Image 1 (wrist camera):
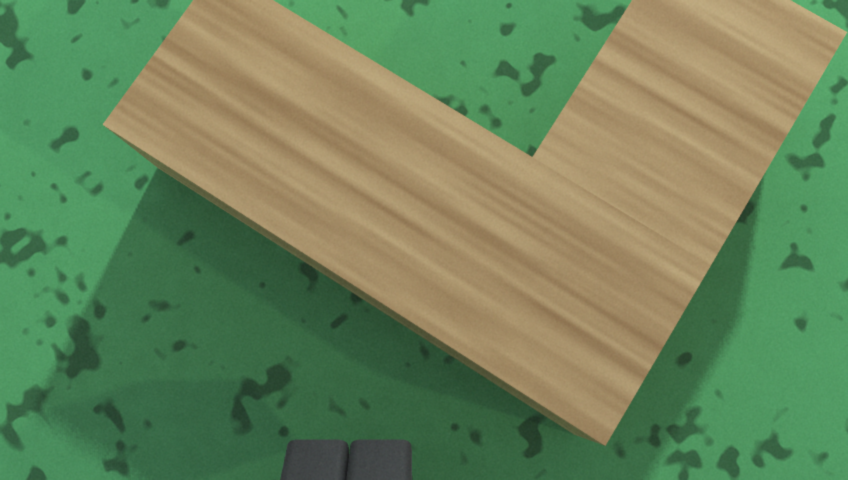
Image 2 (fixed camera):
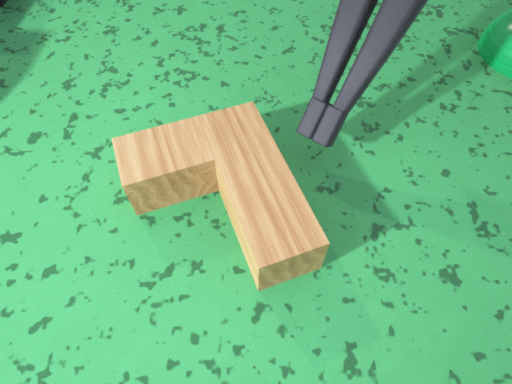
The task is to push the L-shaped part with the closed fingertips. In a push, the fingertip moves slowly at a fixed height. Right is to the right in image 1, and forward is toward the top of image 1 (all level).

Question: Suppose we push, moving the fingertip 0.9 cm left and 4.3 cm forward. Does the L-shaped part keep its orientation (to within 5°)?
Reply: No
